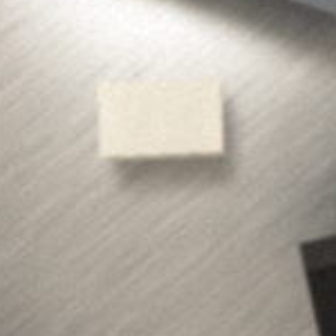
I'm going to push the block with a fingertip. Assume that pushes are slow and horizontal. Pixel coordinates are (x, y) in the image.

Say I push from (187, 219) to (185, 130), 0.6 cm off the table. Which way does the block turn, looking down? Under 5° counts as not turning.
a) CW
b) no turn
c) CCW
c
